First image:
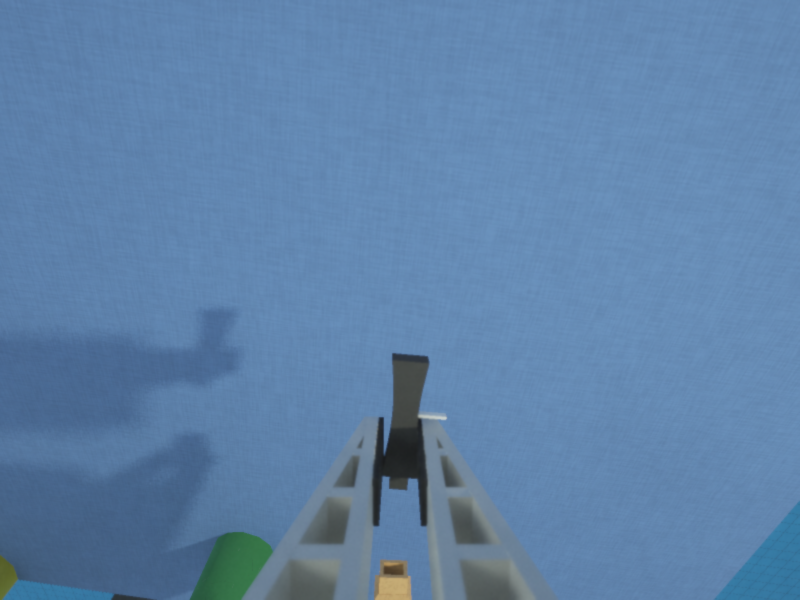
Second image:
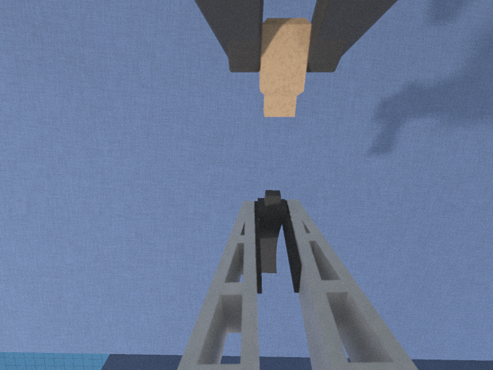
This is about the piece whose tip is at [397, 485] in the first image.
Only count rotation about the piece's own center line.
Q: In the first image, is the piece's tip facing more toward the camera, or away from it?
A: away
